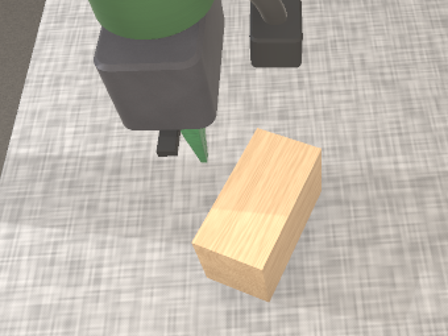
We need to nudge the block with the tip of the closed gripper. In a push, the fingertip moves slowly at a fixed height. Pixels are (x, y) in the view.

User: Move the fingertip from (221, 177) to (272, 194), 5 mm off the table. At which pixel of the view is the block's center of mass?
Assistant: (263, 214)

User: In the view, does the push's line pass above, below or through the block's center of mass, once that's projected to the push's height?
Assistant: Above it

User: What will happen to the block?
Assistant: It slides, and turns clockwise by about 25° (seen from above).
